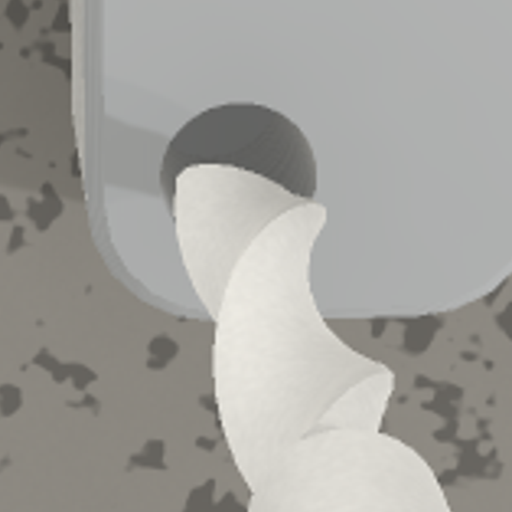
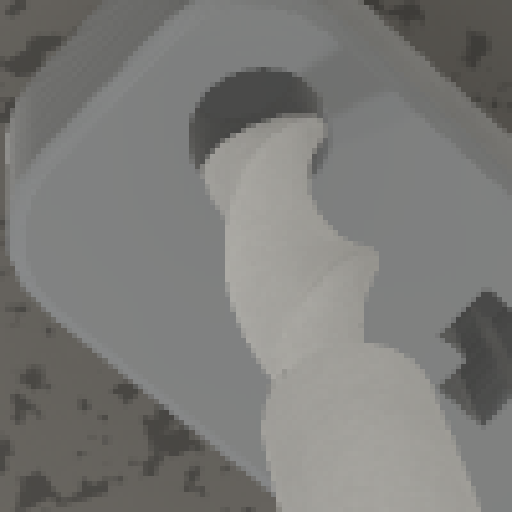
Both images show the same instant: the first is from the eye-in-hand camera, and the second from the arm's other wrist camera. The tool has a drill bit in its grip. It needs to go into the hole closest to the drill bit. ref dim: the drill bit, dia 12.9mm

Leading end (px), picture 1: (243, 202)
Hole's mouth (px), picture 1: (238, 178)
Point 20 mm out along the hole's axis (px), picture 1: (266, 263)
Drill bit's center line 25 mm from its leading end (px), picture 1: (281, 318)
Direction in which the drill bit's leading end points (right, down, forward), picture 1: [0.00, -0.25, 0.97]
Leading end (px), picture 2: (263, 150)
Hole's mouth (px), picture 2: (259, 135)
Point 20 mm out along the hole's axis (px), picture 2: (284, 212)
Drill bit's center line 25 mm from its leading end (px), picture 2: (296, 251)
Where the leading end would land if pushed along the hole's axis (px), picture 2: (257, 132)
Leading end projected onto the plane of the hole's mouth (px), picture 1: (237, 182)
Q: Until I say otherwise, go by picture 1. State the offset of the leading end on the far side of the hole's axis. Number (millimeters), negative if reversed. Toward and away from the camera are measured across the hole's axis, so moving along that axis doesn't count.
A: 0.3
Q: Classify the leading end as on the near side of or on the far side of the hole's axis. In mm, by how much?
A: 0.3 mm to the far side
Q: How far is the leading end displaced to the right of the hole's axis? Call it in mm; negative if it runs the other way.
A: -0.2
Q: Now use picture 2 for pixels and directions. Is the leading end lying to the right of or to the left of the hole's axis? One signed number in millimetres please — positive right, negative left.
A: -0.1
